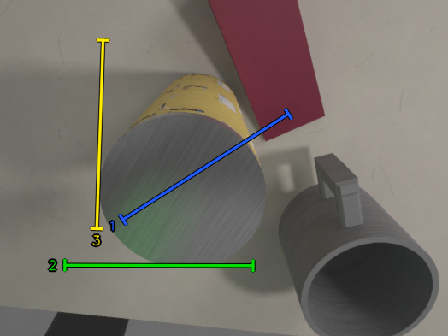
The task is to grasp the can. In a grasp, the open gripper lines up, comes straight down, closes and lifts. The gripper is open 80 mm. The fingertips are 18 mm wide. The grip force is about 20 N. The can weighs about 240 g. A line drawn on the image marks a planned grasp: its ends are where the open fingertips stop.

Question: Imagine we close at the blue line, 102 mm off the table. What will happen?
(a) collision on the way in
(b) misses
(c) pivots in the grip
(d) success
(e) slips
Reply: d
